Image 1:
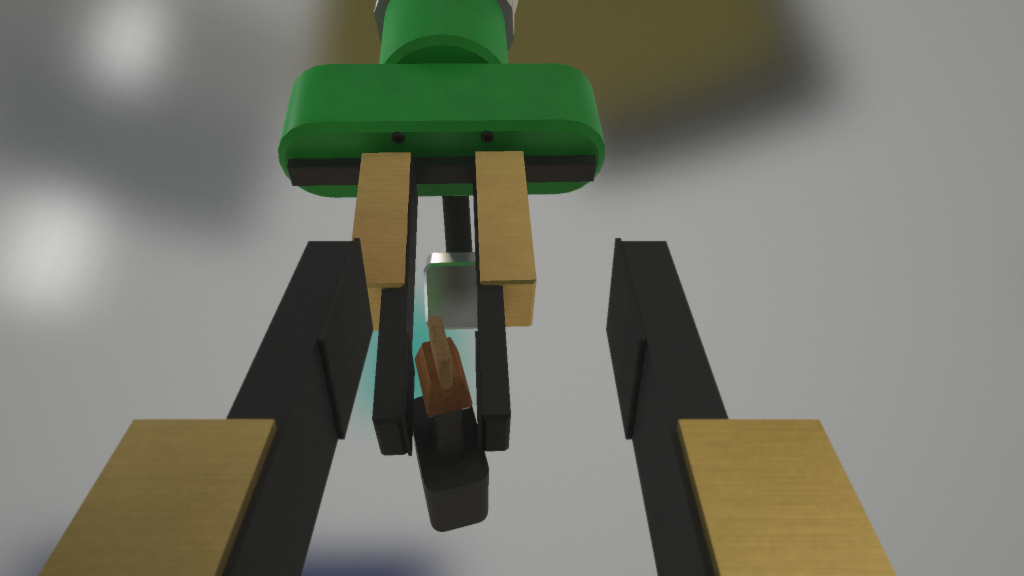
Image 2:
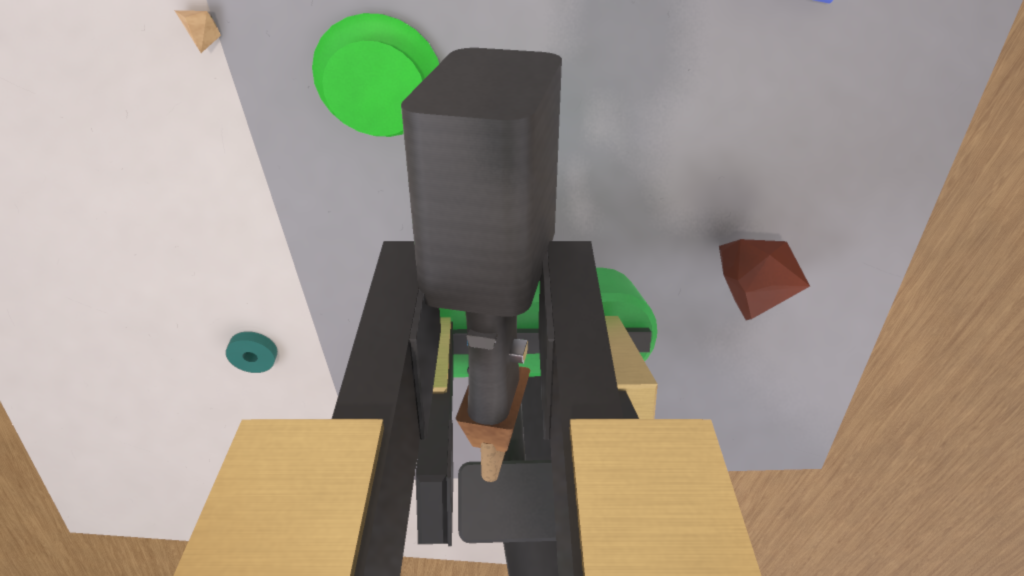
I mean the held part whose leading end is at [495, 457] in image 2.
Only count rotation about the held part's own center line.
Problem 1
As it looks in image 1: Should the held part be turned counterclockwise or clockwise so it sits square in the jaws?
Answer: Clockwise
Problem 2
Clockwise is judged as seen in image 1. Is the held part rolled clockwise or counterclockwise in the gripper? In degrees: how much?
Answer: Counterclockwise, 12 degrees
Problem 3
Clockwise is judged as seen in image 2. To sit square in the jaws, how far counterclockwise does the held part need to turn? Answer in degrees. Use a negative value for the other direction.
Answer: 12
